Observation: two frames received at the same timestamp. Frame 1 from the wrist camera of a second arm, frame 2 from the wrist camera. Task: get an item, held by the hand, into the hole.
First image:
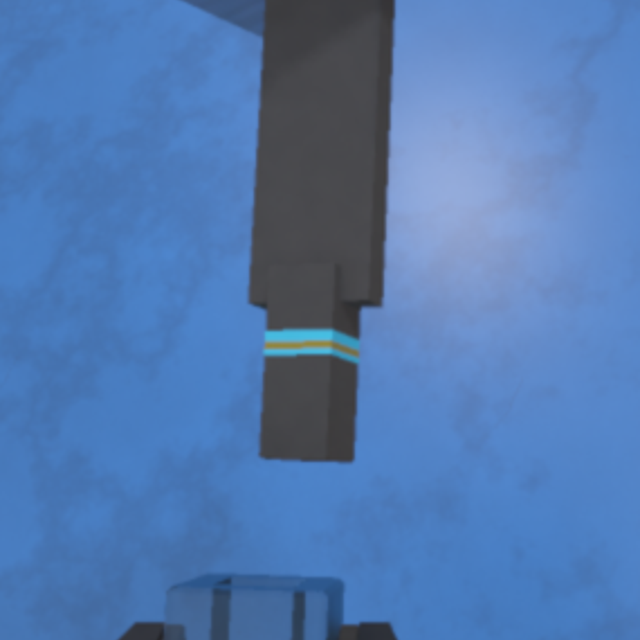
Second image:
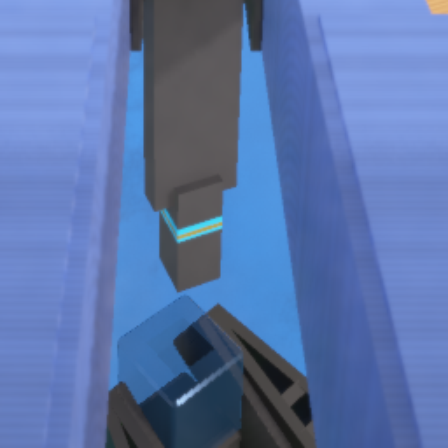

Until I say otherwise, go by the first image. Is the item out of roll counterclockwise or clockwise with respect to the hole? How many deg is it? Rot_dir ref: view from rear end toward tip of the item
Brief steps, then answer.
Across its tip, its midline runs from (275, 459) to (340, 461)
Matched to the hole, that would run from (271, 459) to (343, 462)
So it's rolled about 16° clockwise
Answer: clockwise, 16°

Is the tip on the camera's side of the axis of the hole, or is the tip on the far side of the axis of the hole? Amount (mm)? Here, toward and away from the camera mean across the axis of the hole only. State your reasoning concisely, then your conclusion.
The first image: tip at (307, 460), hole at (261, 581)
The second image: tip at (189, 268), hole at (180, 345)
Let g be the gap along the axis, d the offset away from the first image's camera, and s the offset to the right in the first image
s ≈ 3.4 mm
In the first image it looks 10.2 mm out along the axis: 0.99 g + 0.1 d = 10.2
In the second image it looks 1.2 mm across the axis (right is positive): -0.76 d + 0.65 s = 1.2
Solving: g = 10.2 mm, d = 1.3 mm
Answer: far side, 1.3 mm

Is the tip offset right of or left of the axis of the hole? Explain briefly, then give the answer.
Tip at (307, 460), hole at (261, 581)
Gap along the axis ≈ 10.2 mm
Pushed straight in, it lands at (302, 581)
Its miss has a component of 41.0 px right
Scale that way ≈ 11.94 px/mm
Offset = 41.0 / 11.94 = 3.4 mm
Answer: right
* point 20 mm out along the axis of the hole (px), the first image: (272, 344)
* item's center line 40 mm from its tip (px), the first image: (329, 20)
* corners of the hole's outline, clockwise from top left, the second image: (146, 342), (183, 316), (214, 349), (176, 376)
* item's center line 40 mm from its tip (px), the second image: (193, 16)
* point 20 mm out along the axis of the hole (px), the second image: (180, 233)
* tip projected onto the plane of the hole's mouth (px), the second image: (188, 323)

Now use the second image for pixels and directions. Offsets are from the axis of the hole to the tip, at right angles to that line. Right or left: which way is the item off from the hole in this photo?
It's off to the right.

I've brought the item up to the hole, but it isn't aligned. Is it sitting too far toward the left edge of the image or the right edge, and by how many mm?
The right edge, 1.2 mm
